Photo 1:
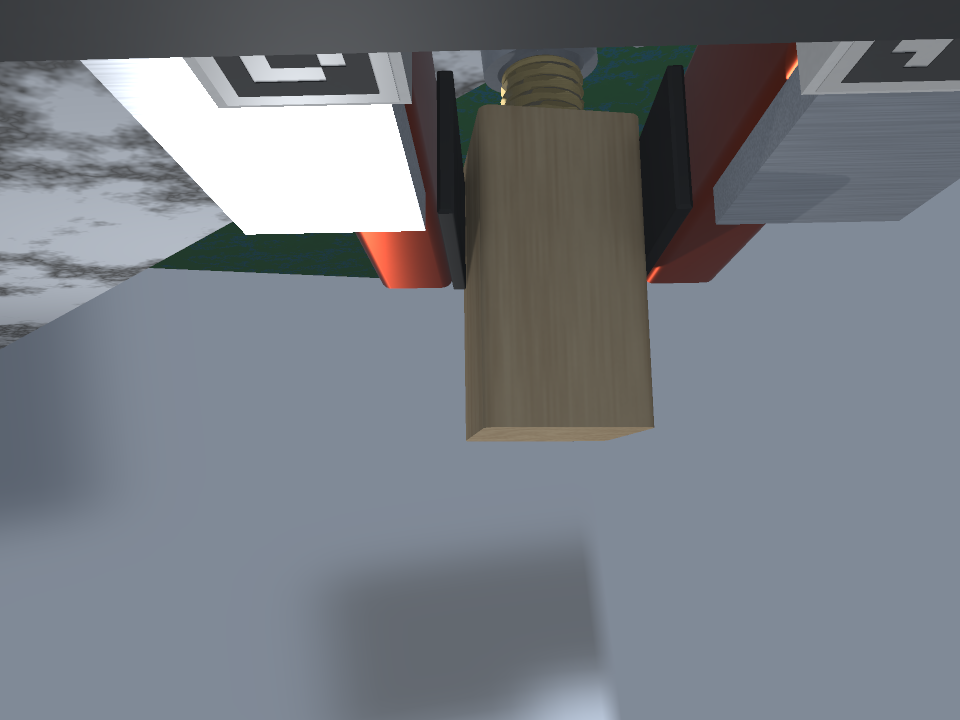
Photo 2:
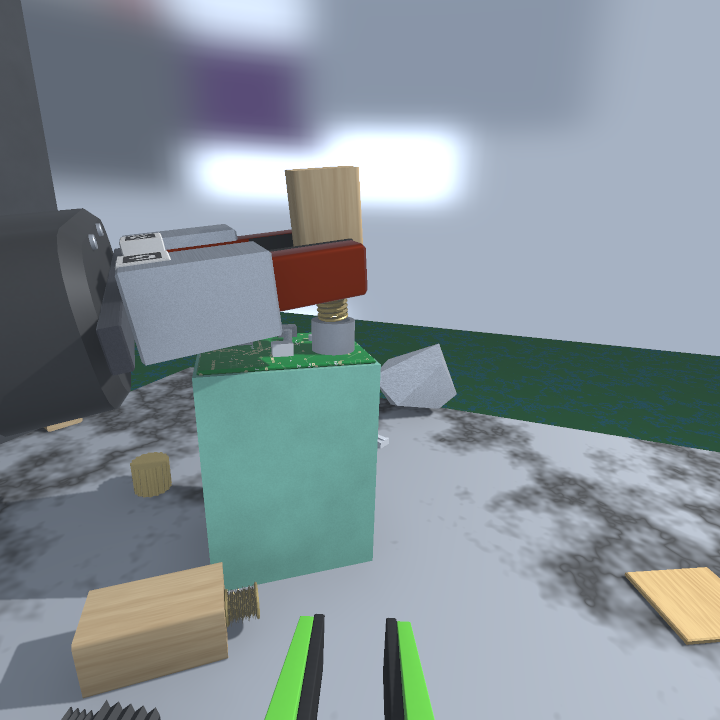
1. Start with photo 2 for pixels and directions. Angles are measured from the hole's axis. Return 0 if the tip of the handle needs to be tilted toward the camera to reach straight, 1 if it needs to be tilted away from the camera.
0

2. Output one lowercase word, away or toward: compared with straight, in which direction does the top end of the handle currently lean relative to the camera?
toward

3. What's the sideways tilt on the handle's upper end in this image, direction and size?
Left, 5°

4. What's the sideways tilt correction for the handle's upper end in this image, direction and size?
Right, 5°
